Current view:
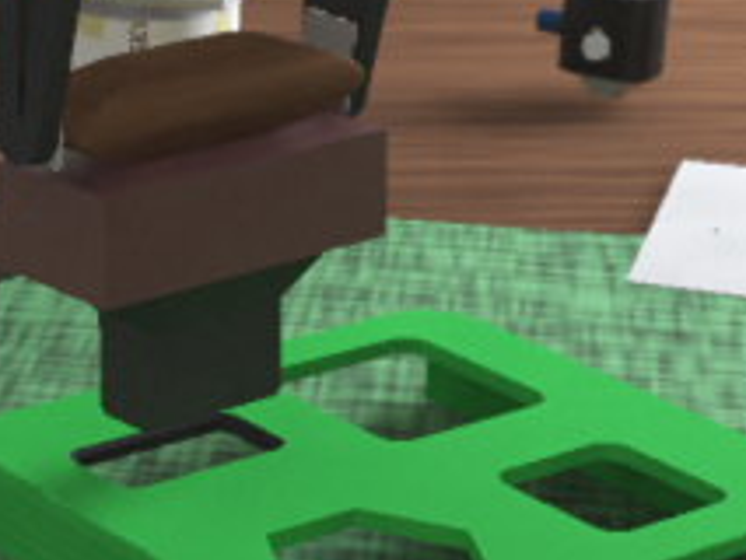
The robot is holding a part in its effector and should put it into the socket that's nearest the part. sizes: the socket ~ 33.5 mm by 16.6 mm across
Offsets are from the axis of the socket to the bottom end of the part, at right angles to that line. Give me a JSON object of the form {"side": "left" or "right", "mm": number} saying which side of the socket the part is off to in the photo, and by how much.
{"side": "right", "mm": 2.0}
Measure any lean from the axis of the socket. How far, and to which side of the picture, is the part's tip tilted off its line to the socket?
3° to the right
